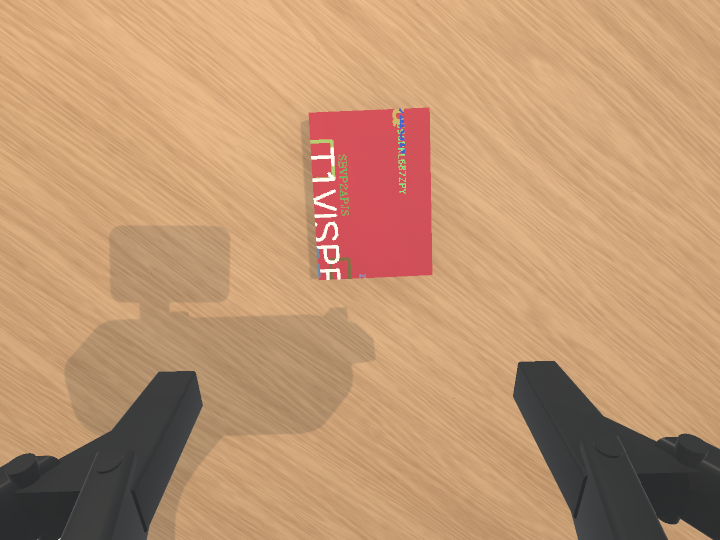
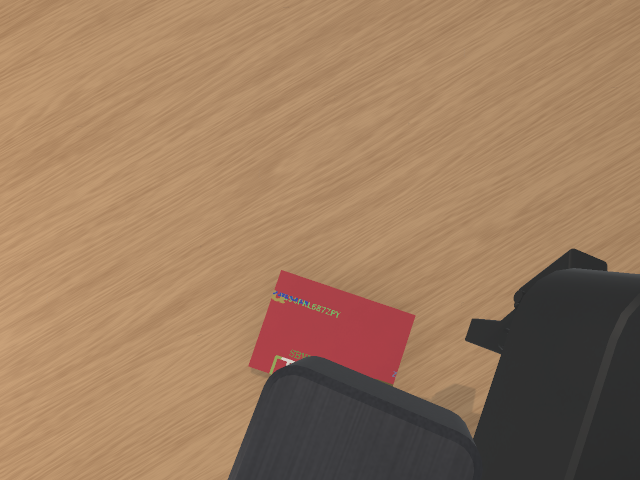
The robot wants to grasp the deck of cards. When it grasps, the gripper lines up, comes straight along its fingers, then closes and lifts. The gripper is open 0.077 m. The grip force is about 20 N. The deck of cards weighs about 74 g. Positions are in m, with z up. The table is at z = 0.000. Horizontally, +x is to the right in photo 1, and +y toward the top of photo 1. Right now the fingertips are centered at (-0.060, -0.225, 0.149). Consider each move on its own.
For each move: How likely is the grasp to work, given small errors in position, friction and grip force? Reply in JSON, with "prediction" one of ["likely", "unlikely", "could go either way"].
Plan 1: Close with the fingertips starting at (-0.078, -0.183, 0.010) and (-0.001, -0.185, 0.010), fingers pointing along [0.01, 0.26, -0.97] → {"prediction": "unlikely"}
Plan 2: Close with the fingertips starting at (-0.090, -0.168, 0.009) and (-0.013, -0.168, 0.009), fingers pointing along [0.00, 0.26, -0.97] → {"prediction": "likely"}
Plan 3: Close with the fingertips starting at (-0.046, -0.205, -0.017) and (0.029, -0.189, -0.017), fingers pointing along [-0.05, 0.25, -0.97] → {"prediction": "unlikely"}
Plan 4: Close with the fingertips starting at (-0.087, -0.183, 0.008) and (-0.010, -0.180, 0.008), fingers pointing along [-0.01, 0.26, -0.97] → {"prediction": "likely"}
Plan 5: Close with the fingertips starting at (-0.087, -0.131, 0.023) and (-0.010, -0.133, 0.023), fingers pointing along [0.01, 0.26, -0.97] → {"prediction": "unlikely"}
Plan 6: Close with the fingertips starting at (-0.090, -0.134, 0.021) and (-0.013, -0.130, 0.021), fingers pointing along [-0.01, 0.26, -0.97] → {"prediction": "unlikely"}
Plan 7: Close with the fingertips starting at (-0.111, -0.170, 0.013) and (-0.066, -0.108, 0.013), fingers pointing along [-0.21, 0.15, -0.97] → {"prediction": "unlikely"}
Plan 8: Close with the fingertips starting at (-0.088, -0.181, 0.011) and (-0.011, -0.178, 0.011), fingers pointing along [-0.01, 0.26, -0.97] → {"prediction": "likely"}
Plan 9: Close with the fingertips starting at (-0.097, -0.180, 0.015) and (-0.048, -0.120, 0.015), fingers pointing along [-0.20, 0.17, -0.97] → {"prediction": "unlikely"}
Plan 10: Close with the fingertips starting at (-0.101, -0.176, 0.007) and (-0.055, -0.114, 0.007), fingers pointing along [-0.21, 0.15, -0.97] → {"prediction": "unlikely"}
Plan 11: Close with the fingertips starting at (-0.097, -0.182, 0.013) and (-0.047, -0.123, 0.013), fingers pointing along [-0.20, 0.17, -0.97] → {"prediction": "unlikely"}
